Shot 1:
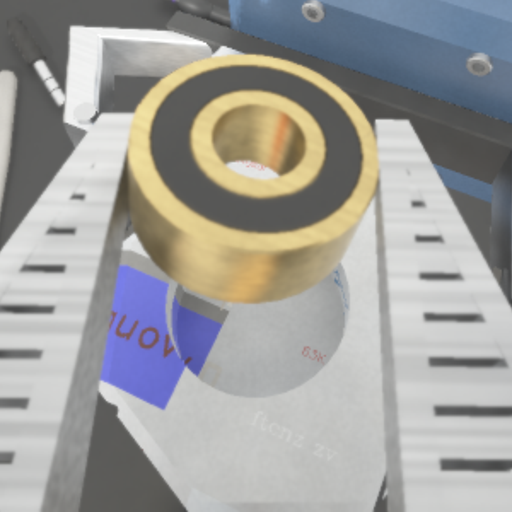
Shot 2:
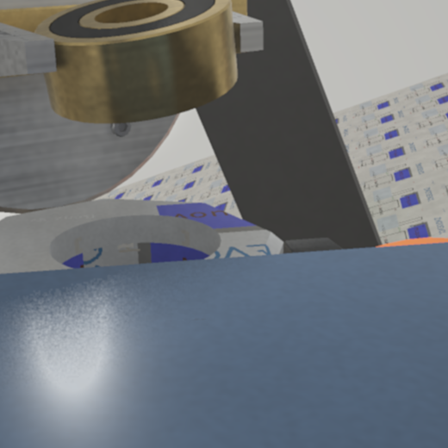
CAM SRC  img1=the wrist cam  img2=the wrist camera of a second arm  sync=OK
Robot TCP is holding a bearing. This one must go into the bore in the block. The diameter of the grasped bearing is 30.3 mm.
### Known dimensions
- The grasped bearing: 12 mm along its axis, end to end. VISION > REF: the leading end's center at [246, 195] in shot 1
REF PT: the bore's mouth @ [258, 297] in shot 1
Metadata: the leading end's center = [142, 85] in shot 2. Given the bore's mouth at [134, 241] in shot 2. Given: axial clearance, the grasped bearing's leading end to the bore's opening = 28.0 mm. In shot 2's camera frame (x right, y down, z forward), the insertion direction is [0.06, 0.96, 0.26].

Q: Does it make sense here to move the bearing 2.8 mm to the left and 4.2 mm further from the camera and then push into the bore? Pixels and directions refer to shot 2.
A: Not yet. Tilt the bearing's back end 5.6° to the right and 12.1° further from the camera, pivoting on its leading end. Then make that move, and slide it straight in.

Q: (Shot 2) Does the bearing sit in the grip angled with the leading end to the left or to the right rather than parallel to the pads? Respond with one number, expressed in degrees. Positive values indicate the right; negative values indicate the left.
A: 10.2

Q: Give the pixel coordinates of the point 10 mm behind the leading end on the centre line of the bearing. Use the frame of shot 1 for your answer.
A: [257, 149]

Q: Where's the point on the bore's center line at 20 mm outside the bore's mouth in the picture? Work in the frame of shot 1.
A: [252, 253]

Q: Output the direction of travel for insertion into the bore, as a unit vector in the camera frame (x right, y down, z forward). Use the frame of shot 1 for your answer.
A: [-0.02, 0.57, 0.82]

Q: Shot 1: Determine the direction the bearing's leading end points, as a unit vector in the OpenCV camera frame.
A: [-0.20, 0.67, 0.71]

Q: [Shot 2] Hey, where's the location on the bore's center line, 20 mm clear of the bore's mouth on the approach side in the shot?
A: [128, 130]

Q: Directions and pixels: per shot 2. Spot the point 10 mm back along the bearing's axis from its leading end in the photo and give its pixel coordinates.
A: [133, 24]

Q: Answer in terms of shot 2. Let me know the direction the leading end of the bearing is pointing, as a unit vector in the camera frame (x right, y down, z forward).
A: [0.17, 0.88, 0.45]

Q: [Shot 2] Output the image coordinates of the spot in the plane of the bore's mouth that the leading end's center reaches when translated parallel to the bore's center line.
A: [150, 248]

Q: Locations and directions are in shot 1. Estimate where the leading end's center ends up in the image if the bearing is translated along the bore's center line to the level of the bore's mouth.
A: [255, 268]
